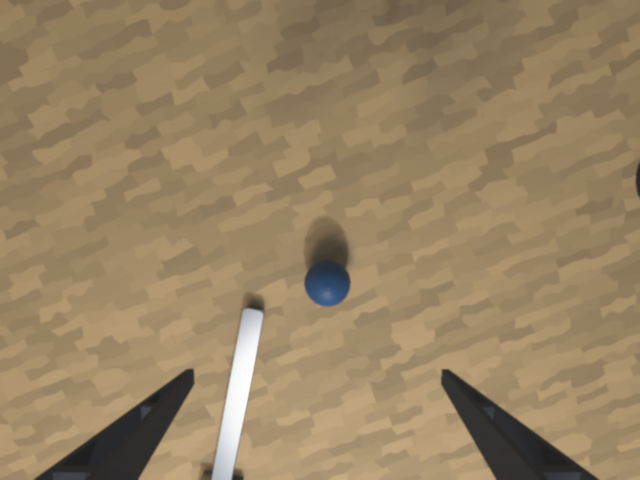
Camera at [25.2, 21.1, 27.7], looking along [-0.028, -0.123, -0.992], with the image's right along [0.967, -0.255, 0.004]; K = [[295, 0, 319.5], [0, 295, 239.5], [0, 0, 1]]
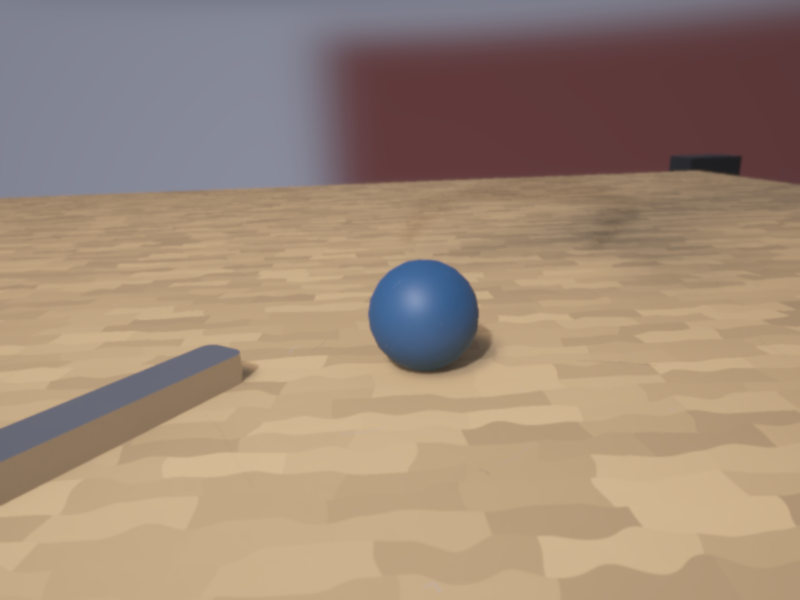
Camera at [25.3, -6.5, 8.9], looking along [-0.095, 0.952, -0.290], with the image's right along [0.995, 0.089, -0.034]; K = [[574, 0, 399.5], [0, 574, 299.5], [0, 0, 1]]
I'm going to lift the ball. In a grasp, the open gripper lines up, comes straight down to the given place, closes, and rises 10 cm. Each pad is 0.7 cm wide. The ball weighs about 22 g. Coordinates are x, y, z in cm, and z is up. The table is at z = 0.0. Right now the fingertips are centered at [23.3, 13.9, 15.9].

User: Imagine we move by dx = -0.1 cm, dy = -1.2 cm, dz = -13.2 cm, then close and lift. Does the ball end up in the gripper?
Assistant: No
